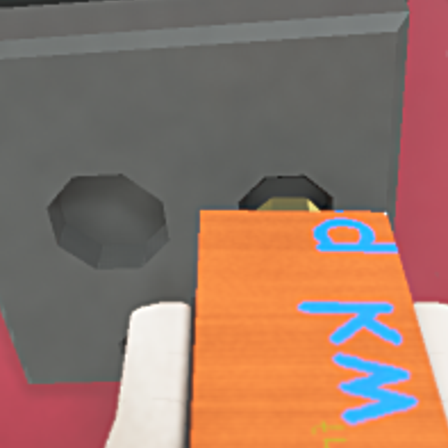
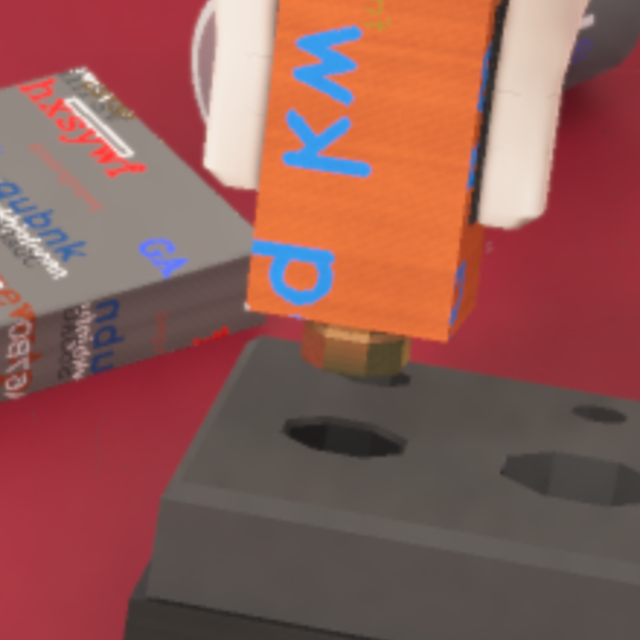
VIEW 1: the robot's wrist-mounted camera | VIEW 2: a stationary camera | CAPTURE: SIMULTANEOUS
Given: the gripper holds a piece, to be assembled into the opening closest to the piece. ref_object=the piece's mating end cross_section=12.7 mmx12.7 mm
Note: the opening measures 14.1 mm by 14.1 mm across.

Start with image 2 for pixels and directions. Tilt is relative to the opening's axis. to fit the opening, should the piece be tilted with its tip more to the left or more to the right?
left
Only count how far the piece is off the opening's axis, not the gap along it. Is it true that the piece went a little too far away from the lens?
No
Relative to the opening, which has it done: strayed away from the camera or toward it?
toward
